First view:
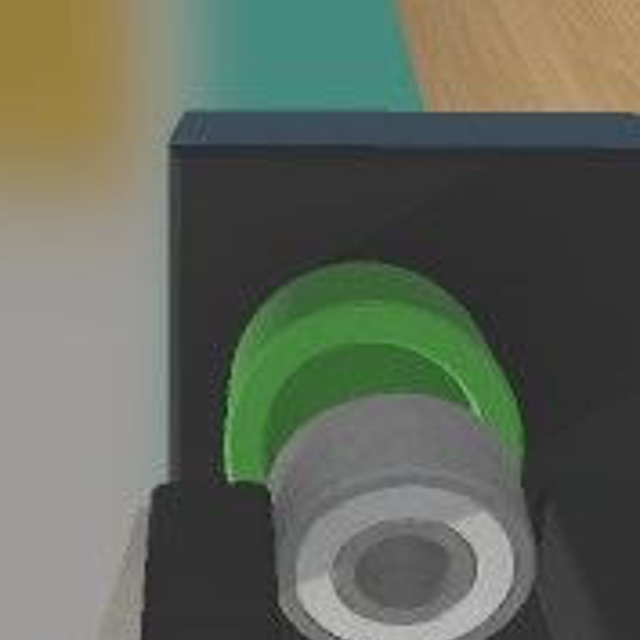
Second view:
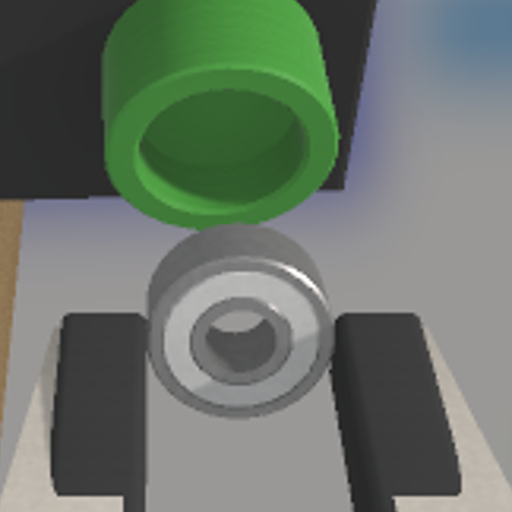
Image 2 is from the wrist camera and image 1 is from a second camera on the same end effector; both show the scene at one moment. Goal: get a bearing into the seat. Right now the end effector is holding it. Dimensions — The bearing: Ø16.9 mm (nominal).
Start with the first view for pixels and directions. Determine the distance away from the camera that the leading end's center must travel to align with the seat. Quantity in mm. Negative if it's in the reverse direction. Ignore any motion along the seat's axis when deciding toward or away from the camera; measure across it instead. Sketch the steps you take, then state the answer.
The first view: leading end at [392, 491], seat at [374, 450]
The second view: leading end at [235, 303], seat at [222, 155]
Let g be the gap along the axis, d the offset away from the first view's camera, and s the offset to the right in the first view
s ≈ 0.7 mm
In the first view it looks 2.8 mm out along the axis: 0.35 g + 0.94 d - 0.01 s = 2.8
In the second view it looks 14.1 mm out along the axis: 0.71 g - 0.7 d + 0.07 s = 14.1
Solving: g = 16.6 mm, d = -3.2 mm
=> 3.2
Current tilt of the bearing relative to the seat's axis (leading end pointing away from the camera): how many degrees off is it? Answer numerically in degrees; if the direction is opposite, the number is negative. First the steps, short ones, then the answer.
If it were straight, the bearing would be seen about 22° from end-on
It's seen about 45° from end-on
Its rear end leans 45 - 22 = 23° further from the camera, so its leading end points nearer to the camera
=> -23
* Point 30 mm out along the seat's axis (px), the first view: [413, 637]
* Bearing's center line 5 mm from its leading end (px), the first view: [401, 548]
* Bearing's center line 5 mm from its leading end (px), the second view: [239, 330]
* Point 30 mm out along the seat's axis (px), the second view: [251, 404]
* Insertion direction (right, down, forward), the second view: [-0.04, -0.73, 0.68]
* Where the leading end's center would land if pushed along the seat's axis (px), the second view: [221, 177]
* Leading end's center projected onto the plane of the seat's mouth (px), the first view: [373, 409]
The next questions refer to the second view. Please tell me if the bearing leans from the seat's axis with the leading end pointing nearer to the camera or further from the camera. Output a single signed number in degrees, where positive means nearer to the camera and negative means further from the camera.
-23
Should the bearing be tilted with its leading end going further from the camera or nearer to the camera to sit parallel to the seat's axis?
Nearer
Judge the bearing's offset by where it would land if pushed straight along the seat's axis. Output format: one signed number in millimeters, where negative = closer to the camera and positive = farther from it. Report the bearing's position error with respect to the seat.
3.3
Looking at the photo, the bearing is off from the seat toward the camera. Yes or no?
No
